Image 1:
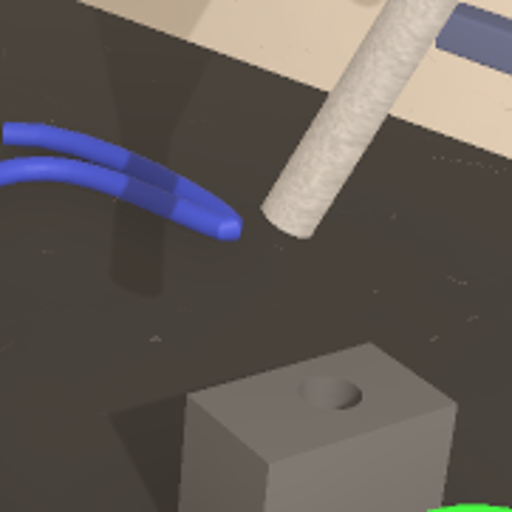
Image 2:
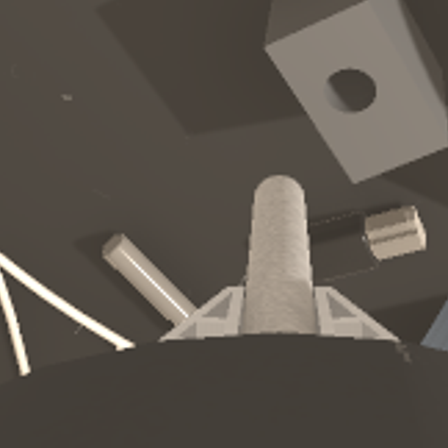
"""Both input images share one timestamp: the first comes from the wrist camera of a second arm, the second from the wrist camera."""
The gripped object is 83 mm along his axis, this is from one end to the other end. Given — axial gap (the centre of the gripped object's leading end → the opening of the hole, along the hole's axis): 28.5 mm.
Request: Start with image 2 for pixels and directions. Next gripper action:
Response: Swing the gripped object's back end 3 deg left and 24 deg away from the camera, pivoting on its tip. Move the gripped object 13.6 mm right and 9.9 mm towards the camera. Then guide it straight in.
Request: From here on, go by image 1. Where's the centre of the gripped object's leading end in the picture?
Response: (286, 219)
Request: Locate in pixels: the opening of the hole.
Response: (330, 392)
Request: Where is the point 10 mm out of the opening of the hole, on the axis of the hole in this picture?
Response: (336, 345)
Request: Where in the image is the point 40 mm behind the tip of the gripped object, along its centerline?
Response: (398, 39)
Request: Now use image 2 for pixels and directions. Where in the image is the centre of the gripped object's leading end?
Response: (279, 200)
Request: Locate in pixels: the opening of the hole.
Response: (350, 91)
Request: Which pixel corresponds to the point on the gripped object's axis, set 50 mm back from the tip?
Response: (279, 287)
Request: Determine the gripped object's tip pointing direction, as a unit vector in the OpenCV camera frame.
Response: [0.00, -0.25, 0.97]
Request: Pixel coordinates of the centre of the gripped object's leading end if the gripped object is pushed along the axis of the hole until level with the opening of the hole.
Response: (288, 121)
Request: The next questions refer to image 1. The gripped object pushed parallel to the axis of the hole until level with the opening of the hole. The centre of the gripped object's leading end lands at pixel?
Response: (273, 354)
